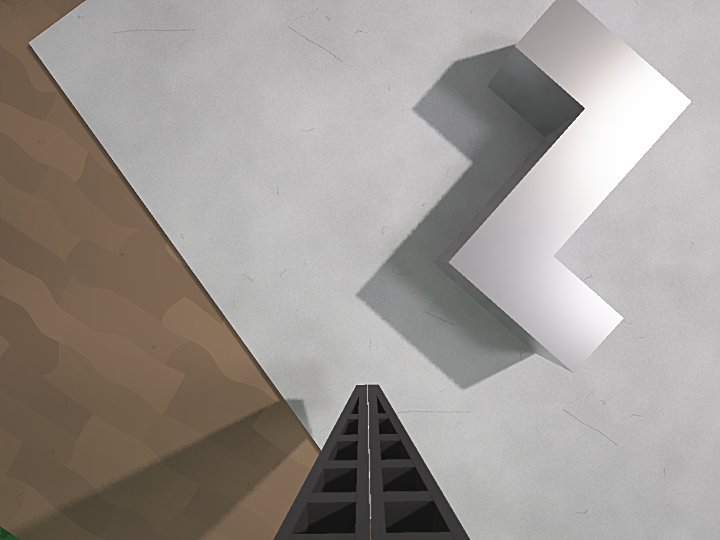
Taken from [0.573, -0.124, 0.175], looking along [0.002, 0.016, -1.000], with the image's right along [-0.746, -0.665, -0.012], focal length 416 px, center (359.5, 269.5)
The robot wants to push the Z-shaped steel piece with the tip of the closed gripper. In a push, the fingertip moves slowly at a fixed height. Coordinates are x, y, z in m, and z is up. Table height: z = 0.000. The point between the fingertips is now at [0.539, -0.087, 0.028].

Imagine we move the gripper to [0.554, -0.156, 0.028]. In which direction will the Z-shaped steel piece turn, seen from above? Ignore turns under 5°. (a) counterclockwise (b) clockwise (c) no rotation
b
